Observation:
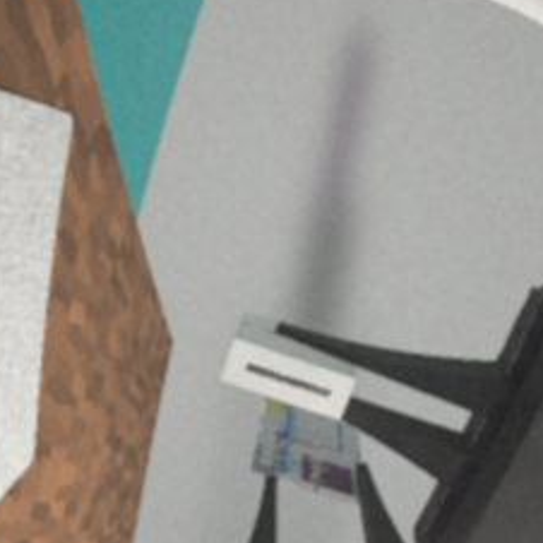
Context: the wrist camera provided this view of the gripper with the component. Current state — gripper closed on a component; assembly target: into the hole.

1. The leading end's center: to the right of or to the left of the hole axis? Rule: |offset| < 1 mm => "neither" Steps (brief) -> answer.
Leading end at (311, 415), hole at (288, 380)
Gap along the axis ≈ 17.8 mm
Pushed straight in, it lands at (312, 386)
Its miss has a component of 24.5 px to the right
Scale that way ≈ 3.68 px/mm
Offset = 24.5 / 3.68 = 6.7 mm
Final answer: right
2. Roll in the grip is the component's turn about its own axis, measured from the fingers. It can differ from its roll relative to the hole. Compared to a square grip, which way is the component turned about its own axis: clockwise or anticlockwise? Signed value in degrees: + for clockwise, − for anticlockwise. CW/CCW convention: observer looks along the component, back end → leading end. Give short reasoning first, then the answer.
Across its leading end, its midline runs from (265, 399) to (355, 431)
Square in the fingers, that would run from (262, 415) to (359, 415)
So it's rolled about 22° clockwise
Final answer: 22
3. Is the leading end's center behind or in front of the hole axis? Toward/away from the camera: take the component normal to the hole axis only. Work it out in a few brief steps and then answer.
Leading end at (311, 415), hole at (288, 380)
Gap along the axis ≈ 17.8 mm
Pushed straight in, it lands at (312, 386)
Its miss has a component of 4.7 px away from the viewer
Scale that way ≈ 3.35 px/mm
Offset = 4.7 / 3.35 = 1.4 mm
Final answer: behind
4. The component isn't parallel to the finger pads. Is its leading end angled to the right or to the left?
right
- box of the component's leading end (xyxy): [263, 395, 357, 434]
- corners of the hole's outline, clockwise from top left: (247, 361), (331, 390), (328, 397), (244, 369)
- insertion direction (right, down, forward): [0.07, -0.24, 0.97]
